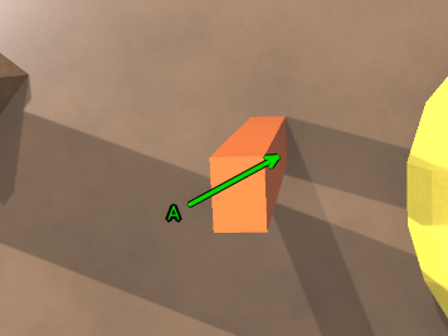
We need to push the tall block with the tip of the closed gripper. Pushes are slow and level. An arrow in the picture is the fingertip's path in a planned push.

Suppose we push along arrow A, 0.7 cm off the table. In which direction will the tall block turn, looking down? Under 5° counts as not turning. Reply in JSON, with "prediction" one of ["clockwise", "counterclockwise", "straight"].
{"prediction": "counterclockwise"}
